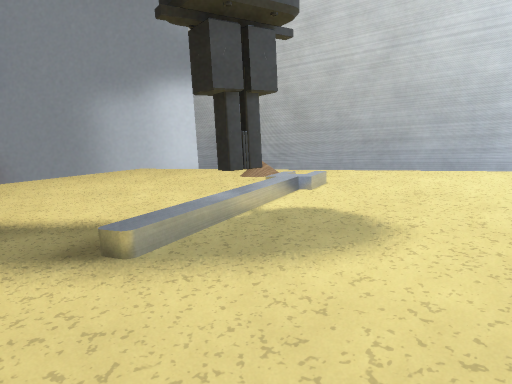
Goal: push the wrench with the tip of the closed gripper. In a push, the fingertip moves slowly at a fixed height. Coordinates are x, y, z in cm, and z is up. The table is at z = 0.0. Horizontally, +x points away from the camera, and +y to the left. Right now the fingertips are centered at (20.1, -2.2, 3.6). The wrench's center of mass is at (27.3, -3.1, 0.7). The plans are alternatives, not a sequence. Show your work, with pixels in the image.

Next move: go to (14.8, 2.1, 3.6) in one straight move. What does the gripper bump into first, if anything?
Path of the gripper's tip: (240, 169) to (155, 181)
Height above the table: 3.6 cm to 3.6 cm
Nothing is in the way.
Answer: Nothing

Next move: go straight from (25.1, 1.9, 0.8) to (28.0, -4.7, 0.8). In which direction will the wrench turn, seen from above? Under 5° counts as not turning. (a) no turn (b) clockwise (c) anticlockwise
Center of mass: (255, 193)
Path: (195, 200) to (272, 191)
The line of the push goes through the center of mass.
That leaves almost no lever to turn it.
Answer: a
